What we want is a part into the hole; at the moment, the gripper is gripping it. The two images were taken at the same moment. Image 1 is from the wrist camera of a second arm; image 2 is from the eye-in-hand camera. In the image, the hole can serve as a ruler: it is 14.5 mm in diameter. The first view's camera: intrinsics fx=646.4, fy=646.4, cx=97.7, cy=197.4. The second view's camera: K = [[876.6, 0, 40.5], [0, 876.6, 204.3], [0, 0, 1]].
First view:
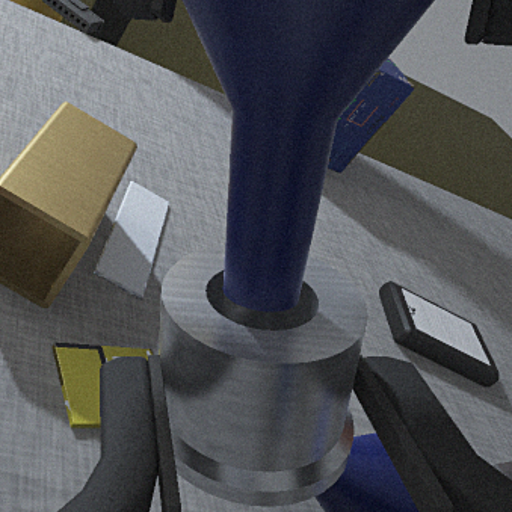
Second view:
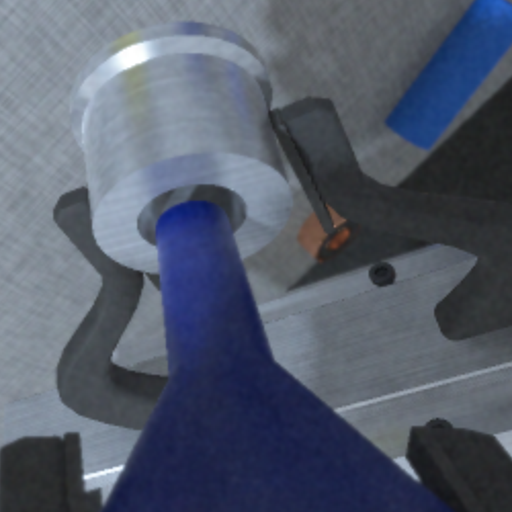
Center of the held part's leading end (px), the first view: (260, 293)
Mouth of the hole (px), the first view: (261, 295)
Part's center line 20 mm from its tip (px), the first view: (279, 144)
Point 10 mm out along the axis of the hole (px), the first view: (269, 229)
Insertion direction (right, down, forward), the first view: [0.01, 0.89, 0.46]
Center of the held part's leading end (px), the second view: (191, 226)
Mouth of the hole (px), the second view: (191, 219)
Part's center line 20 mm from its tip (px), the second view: (217, 350)
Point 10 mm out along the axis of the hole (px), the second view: (204, 282)
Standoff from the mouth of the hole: 0.8 mm
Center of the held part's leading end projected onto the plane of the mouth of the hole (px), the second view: (191, 222)
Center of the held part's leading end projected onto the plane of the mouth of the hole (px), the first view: (259, 298)

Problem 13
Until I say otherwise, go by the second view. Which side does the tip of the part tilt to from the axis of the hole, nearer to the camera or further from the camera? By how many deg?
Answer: 8 degrees further

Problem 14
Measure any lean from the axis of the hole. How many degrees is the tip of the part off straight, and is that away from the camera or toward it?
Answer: 8°, away from the camera
